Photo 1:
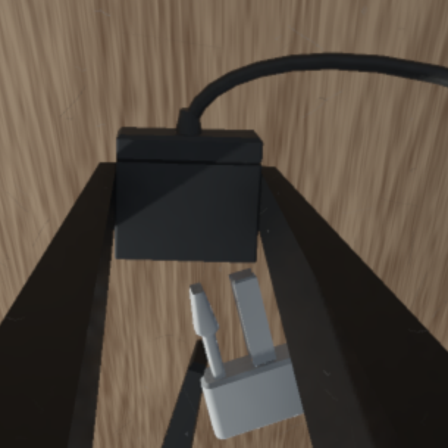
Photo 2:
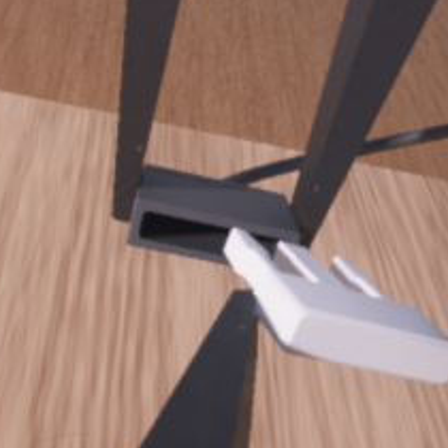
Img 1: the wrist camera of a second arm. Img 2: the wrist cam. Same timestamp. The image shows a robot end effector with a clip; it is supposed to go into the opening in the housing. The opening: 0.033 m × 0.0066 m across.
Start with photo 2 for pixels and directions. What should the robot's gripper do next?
Tilt the clip's back end 14° left and 7° to the near side, pivoting on its leading end. Turn it 8° counterclockwise, as seen from its back end. Shift the clip 14.7 mm left and 5.3 mm to the near side. Then guide it straight in.
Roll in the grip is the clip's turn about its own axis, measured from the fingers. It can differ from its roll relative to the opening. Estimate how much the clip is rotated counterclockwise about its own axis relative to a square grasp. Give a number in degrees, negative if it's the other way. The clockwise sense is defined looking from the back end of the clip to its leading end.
-23
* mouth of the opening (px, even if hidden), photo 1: (184, 253)
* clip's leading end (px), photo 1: (242, 274)
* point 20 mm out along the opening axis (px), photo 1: (181, 321)
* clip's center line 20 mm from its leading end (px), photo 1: (258, 341)
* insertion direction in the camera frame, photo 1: [0.02, -0.99, -0.17]
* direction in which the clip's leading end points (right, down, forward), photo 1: [-0.25, -0.95, -0.16]
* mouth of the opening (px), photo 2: (214, 239)
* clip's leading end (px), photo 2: (287, 255)
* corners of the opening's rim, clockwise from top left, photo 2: (143, 209), (291, 241), (283, 268), (137, 238)
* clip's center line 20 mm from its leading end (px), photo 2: (324, 295)
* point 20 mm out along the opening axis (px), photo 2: (217, 272)
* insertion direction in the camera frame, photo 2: [-0.10, -0.27, 0.96]
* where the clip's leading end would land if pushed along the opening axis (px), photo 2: (284, 248)
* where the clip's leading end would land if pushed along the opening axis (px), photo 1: (243, 257)
